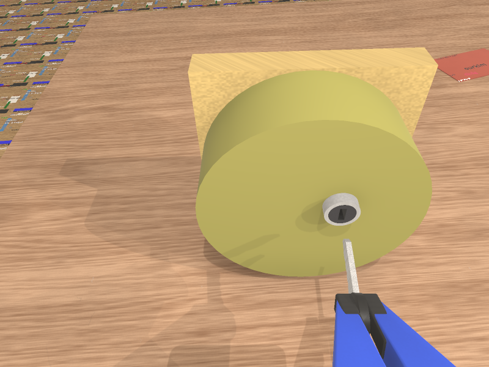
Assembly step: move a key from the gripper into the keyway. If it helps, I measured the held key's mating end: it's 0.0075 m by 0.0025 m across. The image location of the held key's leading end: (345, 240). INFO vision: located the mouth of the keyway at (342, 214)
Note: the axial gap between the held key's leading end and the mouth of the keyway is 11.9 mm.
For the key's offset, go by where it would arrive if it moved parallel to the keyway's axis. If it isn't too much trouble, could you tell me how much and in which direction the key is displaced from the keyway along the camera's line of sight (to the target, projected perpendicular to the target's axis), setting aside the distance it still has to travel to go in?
4.4 mm away from the camera
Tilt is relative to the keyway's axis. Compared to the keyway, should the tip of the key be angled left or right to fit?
Left.
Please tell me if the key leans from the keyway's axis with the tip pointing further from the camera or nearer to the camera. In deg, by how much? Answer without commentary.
nearer, 7°
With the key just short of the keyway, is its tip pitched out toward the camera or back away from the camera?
Out toward the camera
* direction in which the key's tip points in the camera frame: [0.03, -0.80, 0.60]
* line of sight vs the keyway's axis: 51°
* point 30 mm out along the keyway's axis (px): (355, 267)
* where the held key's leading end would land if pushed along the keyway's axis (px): (341, 220)
